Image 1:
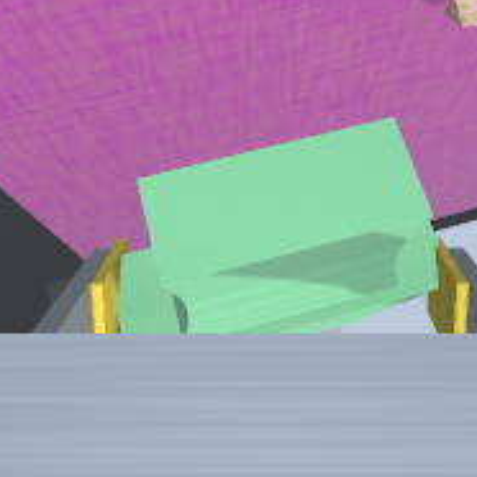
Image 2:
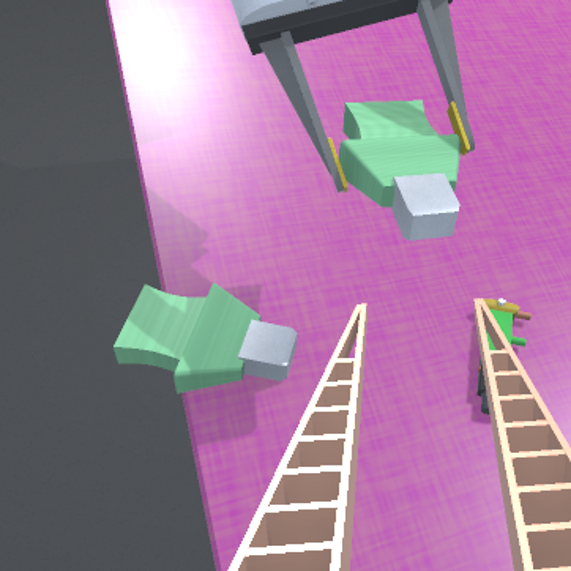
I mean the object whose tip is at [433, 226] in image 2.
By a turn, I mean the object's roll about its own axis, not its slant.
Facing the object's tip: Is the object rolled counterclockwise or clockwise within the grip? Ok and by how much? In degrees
Clockwise, 16°

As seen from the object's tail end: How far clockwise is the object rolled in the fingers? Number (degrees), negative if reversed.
-16

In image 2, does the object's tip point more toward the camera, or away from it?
Toward

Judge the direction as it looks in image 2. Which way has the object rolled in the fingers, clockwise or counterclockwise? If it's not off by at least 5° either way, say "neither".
Clockwise

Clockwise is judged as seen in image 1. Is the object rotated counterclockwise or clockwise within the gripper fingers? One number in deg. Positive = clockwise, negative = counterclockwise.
-16
